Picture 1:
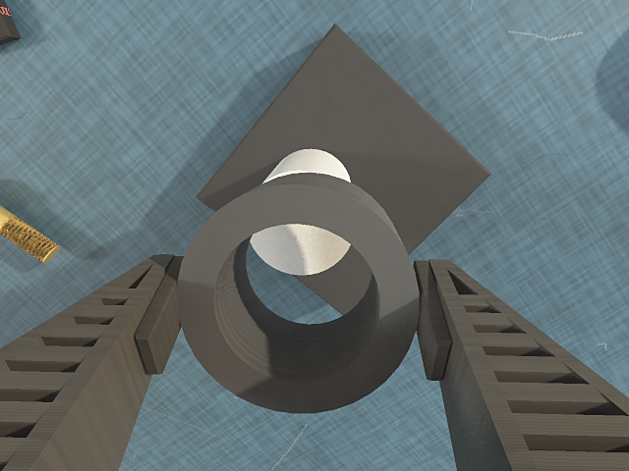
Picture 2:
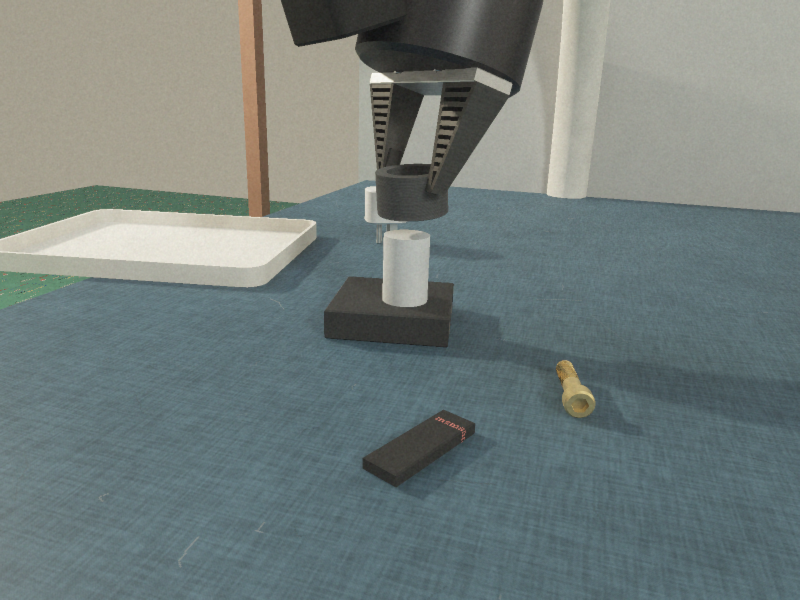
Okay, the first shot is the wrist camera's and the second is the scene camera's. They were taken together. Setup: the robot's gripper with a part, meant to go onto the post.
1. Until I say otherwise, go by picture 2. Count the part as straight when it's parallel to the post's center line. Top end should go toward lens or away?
away
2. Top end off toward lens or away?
toward
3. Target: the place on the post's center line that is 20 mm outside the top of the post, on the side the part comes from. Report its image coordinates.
[408, 196]
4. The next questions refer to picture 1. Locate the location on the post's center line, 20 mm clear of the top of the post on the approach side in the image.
[290, 257]
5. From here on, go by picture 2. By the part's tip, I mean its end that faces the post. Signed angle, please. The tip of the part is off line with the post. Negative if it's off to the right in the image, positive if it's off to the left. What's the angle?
-4°
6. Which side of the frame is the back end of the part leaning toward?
Left
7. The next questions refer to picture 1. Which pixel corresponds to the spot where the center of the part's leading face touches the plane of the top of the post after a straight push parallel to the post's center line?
[312, 246]
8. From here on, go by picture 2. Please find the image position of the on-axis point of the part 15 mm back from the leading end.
[411, 183]
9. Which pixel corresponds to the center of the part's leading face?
[412, 212]
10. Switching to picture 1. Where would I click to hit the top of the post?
[300, 224]
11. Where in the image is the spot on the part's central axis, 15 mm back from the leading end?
[301, 290]
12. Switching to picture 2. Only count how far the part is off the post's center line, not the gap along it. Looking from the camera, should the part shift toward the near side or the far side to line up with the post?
Near side
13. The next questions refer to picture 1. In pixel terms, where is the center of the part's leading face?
[308, 265]
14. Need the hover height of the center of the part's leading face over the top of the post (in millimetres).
11.1
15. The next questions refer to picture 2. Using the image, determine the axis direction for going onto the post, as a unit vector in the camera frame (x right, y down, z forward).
[-0.03, 0.94, 0.33]
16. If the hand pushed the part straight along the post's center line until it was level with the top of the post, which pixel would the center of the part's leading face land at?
[412, 232]
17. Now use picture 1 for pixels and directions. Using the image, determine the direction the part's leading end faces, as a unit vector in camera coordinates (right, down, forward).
[0.06, -0.22, 0.97]
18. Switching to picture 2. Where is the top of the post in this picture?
[407, 234]
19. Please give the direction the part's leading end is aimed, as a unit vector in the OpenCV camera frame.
[0.04, 0.92, 0.39]
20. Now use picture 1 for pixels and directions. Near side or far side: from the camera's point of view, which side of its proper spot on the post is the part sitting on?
Far side
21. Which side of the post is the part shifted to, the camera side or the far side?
The far side, 4.3 mm.
